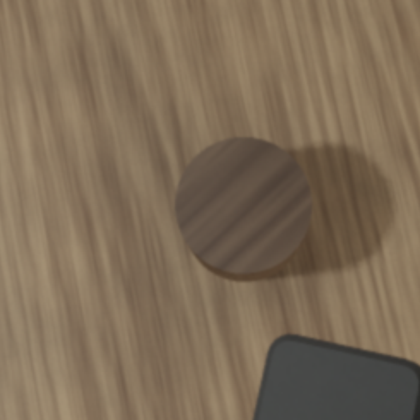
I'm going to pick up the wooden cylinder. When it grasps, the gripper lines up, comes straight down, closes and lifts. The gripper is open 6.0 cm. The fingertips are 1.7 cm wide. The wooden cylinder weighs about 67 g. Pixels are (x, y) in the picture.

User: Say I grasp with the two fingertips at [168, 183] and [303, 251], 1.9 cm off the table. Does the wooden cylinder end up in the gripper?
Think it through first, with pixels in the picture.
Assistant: Way in: clear.
The fingers overlap it by 3.8 cm from their tips.
Width at the pads: 4.9 cm
Once gripped, the pads press on it head-on.
Weight: about 67 g
Center of mass: [243, 213], 0.2 cm horizontally from the middle of where it's gripped
The pads can hold that.
Answer: Yes
